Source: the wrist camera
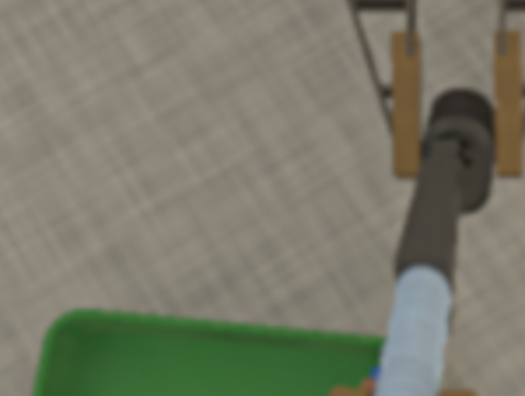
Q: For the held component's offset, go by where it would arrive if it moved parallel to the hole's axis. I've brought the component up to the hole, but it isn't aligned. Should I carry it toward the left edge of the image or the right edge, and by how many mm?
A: The right edge, 3 mm

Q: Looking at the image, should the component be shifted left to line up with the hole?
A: No

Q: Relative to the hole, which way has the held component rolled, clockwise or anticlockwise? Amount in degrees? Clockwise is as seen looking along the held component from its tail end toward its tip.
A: Unclear from this view: somewhere between 27° clockwise and 7° anticlockwise. I'd look again from closer, or from another side.

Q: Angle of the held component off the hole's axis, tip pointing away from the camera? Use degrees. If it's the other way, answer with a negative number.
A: -1
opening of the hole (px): (459, 153)
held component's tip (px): (446, 152)
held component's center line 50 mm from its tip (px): (428, 264)
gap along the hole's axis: 1 mm
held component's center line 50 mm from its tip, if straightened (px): (427, 258)
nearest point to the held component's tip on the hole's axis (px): (458, 155)
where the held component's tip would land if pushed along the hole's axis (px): (447, 149)
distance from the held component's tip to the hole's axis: 3 mm
